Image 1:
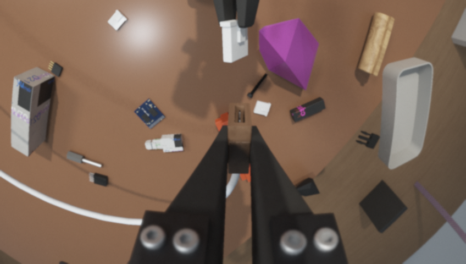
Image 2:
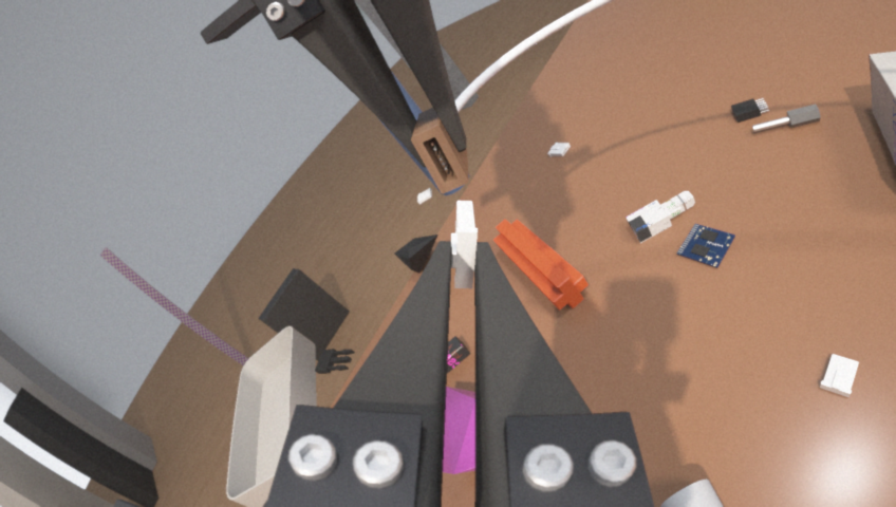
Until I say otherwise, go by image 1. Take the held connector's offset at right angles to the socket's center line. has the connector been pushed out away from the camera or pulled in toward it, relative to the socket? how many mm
pushed out away from the camera, 13 mm
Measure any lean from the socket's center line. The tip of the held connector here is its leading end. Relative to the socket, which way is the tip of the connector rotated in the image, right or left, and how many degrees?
Right, 2 degrees
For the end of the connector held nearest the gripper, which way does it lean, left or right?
left
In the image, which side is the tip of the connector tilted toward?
Right
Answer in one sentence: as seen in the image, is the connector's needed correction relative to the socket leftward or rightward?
Its needed correction is rightward.
